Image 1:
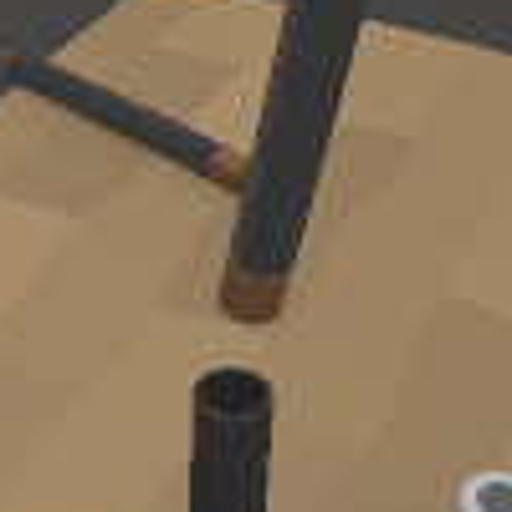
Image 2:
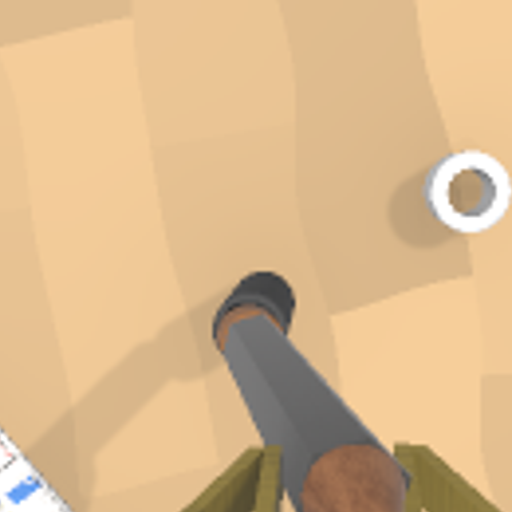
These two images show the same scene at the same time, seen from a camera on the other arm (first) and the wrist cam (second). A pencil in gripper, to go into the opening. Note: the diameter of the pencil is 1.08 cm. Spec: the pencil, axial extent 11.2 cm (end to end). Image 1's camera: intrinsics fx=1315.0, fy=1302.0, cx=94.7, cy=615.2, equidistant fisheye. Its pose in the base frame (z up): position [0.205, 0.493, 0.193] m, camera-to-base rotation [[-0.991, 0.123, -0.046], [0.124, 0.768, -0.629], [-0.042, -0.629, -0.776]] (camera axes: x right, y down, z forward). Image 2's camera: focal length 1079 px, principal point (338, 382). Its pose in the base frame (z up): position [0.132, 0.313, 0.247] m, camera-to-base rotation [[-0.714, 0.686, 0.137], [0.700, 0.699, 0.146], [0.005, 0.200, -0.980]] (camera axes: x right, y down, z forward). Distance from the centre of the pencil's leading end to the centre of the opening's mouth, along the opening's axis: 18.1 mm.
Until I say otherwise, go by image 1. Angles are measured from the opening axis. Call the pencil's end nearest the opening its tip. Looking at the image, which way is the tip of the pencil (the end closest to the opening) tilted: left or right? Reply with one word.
left
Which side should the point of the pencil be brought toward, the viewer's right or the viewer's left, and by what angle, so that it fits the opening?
The viewer's right, 9°
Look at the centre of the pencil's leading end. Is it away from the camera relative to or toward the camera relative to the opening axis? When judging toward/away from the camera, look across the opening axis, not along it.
Away
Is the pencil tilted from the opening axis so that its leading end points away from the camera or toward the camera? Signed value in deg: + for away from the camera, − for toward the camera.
5
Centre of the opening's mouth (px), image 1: (233, 392)
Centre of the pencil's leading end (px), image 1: (248, 307)
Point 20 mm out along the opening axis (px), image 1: (236, 301)
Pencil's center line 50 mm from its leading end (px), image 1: (313, 56)
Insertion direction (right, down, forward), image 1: [0.04, 0.63, 0.78]
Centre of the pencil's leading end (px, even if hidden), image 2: (247, 335)
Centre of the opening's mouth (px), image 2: (249, 330)
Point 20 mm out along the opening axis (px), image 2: (241, 348)
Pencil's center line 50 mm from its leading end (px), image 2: (284, 391)
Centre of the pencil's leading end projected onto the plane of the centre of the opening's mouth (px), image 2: (255, 320)
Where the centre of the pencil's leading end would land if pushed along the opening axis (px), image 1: (244, 388)
